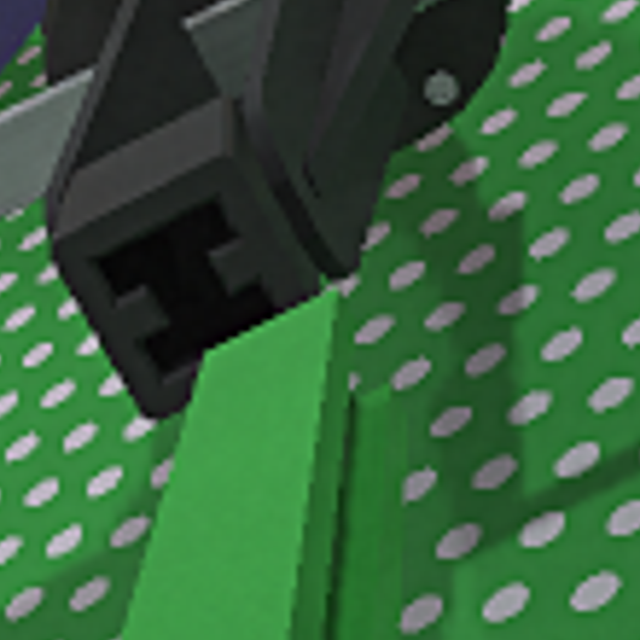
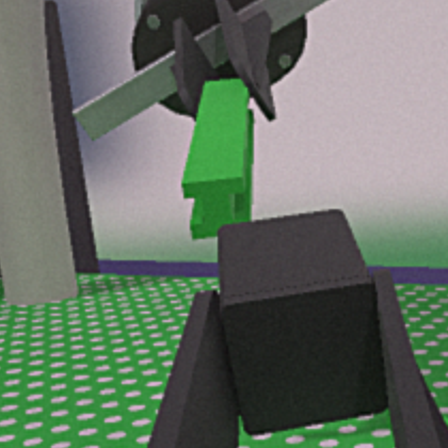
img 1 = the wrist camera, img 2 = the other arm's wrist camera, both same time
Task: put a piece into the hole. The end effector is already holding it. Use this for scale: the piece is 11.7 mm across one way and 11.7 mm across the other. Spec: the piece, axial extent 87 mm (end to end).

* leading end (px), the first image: [307, 384]
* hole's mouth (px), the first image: [188, 291]
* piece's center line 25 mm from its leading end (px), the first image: [290, 490]
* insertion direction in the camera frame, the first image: [-0.11, -0.44, 0.89]
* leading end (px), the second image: [216, 208]
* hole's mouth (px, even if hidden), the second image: [289, 275]
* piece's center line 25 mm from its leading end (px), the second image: [221, 169]
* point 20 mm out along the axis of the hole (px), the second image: [280, 233]
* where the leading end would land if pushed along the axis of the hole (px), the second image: [220, 294]
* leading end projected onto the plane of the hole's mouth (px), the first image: [299, 251]

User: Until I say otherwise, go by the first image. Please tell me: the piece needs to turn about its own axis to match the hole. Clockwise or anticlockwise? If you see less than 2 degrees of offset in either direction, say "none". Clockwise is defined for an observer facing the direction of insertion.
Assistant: none

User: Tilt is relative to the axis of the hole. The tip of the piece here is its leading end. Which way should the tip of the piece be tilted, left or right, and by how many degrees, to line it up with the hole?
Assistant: Left, 4 degrees

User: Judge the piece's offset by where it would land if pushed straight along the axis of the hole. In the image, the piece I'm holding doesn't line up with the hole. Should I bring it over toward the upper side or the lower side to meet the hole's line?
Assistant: lower

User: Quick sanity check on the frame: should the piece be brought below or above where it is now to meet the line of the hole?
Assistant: Below

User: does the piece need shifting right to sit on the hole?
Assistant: no

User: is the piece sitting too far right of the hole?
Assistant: yes

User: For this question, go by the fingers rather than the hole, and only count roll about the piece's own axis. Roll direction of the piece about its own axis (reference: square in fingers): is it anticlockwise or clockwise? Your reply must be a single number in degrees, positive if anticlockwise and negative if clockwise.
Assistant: 24

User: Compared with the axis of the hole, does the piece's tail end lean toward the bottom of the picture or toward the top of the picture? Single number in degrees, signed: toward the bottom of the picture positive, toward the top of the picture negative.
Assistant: 0
